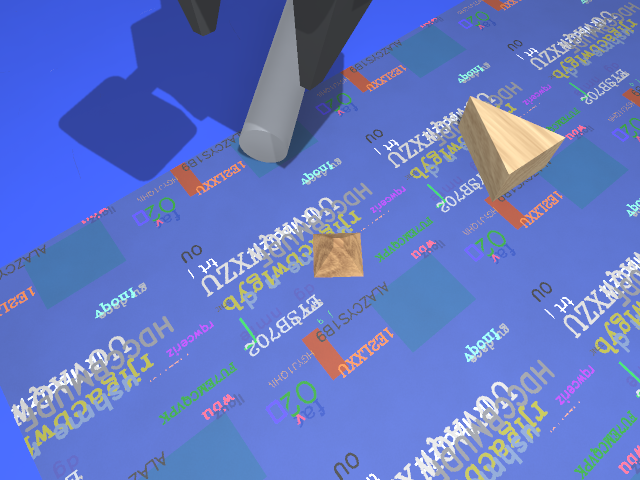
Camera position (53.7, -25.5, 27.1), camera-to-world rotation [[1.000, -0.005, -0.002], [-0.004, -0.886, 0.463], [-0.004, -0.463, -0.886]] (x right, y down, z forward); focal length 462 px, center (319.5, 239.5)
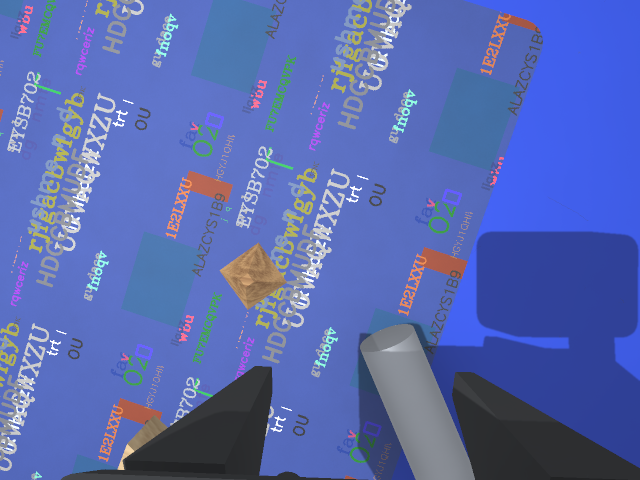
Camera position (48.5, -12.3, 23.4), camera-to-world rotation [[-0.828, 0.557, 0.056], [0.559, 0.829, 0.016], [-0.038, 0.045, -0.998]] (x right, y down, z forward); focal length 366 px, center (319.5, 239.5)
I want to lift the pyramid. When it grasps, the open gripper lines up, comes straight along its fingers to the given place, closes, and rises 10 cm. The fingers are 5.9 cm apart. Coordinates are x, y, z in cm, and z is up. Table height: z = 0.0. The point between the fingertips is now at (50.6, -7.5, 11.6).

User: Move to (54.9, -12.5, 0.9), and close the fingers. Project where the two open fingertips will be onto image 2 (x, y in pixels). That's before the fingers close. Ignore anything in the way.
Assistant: (199, 277) and (293, 279)

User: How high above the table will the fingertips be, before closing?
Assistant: 0.9 cm

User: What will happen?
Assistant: It slips out of the fingers as they lift.

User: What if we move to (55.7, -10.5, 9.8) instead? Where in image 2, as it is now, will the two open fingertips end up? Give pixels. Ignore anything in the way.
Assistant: (130, 365) and (282, 369)

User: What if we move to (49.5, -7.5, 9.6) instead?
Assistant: (305, 340) and (461, 344)

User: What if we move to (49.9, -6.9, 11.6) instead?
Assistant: (302, 380) and (484, 386)

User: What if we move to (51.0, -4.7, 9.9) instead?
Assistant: (313, 424) and (471, 430)

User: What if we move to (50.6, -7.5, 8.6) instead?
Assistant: (284, 347) and (429, 350)

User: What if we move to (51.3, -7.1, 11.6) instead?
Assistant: (263, 401) and (443, 406)

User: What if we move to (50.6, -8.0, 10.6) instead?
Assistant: (269, 355) and (436, 360)

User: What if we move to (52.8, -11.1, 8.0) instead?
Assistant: (198, 300) and (336, 304)
